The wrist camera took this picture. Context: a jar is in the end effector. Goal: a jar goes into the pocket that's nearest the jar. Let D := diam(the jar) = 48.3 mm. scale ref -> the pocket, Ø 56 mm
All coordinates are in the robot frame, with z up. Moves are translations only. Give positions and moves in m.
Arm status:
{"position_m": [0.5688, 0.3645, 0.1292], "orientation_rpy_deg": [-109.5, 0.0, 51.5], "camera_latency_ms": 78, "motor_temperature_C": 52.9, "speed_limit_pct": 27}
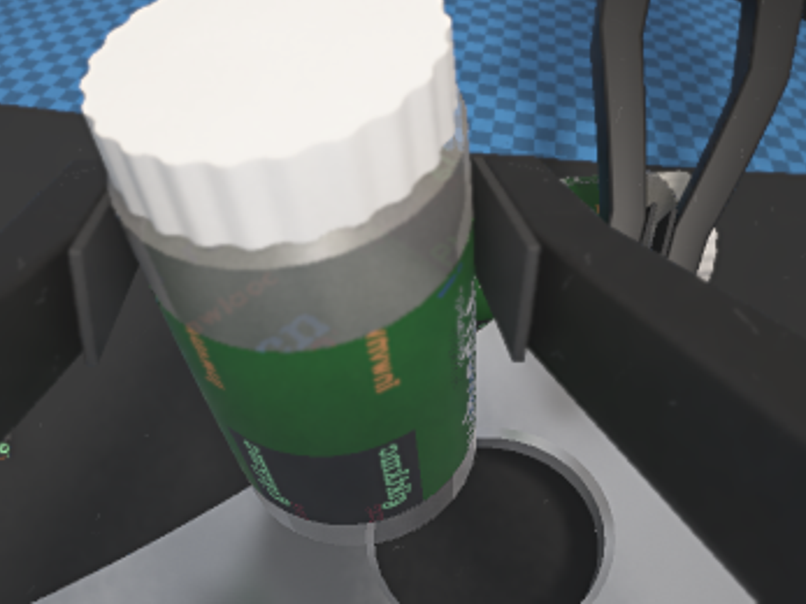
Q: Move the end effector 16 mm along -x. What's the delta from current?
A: [-0.0160, 0.0000, 0.0000]
